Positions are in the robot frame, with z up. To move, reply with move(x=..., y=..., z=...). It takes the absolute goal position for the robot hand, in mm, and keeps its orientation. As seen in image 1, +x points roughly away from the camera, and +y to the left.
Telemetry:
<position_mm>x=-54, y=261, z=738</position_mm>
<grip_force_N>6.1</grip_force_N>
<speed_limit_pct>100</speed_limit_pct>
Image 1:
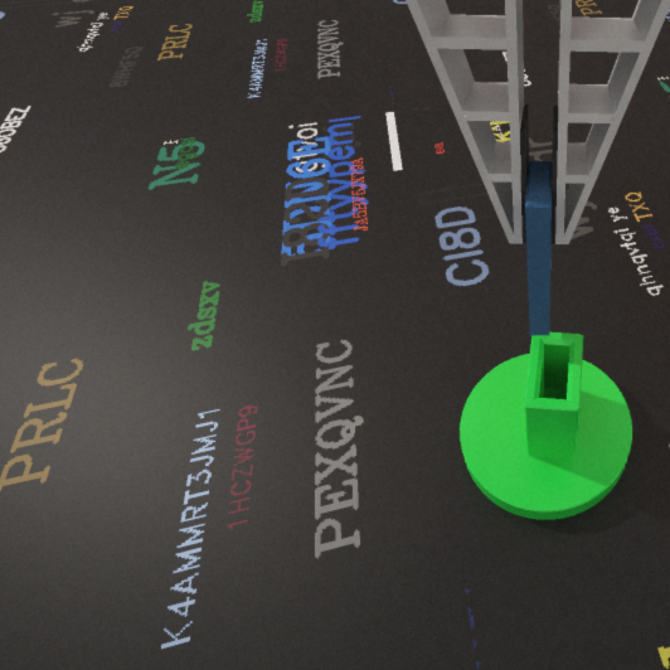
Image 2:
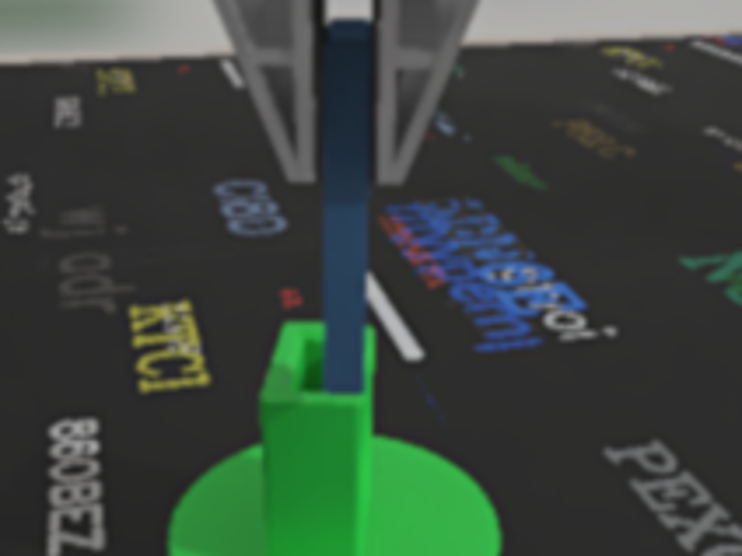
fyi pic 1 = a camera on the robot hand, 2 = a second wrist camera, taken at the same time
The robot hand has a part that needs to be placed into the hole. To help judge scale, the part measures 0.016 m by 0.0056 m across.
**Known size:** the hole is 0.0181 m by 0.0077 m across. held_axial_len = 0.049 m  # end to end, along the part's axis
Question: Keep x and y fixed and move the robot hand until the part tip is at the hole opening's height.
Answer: move(x=-54, y=261, z=731)
